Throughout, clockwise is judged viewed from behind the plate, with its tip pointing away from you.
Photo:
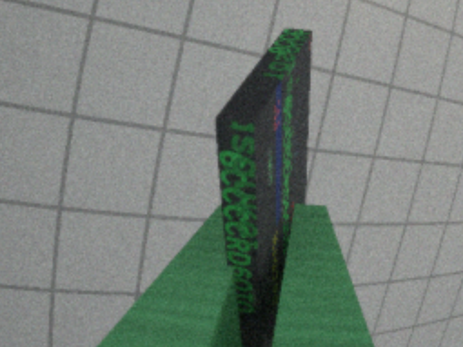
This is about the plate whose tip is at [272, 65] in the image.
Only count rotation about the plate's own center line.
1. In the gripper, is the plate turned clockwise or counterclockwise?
Counterclockwise
